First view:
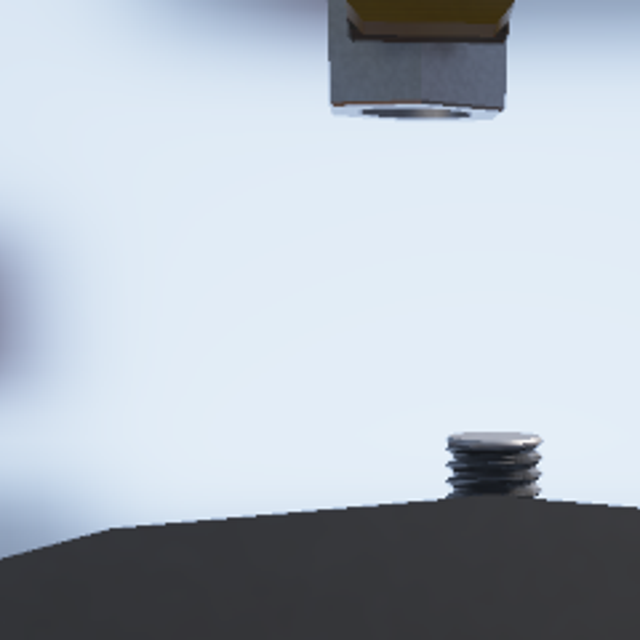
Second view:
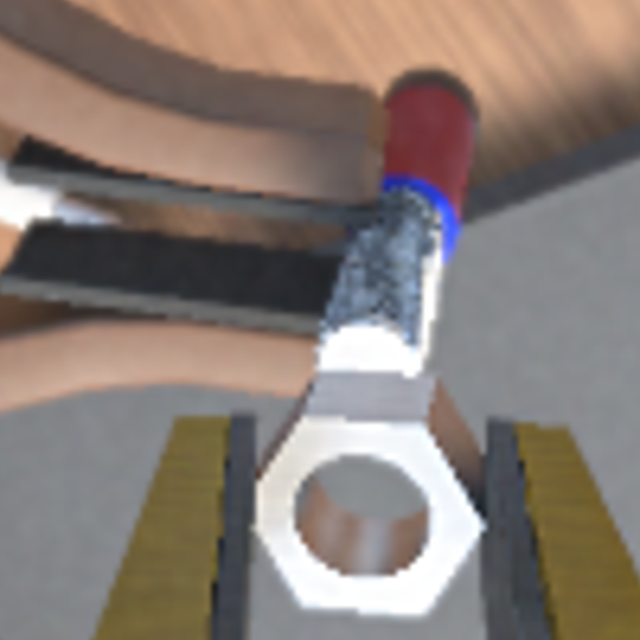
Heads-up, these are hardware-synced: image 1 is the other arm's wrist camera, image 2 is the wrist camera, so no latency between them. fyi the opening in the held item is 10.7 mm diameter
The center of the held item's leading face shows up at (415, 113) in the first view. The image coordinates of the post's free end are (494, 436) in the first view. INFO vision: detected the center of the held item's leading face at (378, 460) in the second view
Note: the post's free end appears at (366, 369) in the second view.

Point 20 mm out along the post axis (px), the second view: (339, 478)
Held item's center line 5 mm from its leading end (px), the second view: (369, 493)

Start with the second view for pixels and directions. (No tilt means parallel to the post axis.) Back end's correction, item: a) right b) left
a

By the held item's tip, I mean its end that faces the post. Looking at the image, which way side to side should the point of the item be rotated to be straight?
Left
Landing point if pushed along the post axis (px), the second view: (413, 300)
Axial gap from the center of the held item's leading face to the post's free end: 29 mm
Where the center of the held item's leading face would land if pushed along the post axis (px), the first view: (419, 432)
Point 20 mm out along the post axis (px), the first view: (495, 219)
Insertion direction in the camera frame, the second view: [0.11, -0.28, 0.95]
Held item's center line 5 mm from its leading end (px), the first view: (415, 54)

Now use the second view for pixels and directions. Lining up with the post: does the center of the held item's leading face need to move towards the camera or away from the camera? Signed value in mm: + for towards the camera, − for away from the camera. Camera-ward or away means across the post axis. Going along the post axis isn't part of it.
-8

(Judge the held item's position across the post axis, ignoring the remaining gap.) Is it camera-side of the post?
Yes.
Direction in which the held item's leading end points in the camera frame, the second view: [0.15, -0.28, 0.95]

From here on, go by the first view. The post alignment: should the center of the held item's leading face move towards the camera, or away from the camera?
Towards

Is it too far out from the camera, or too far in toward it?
Too far out from the camera, 4 mm.
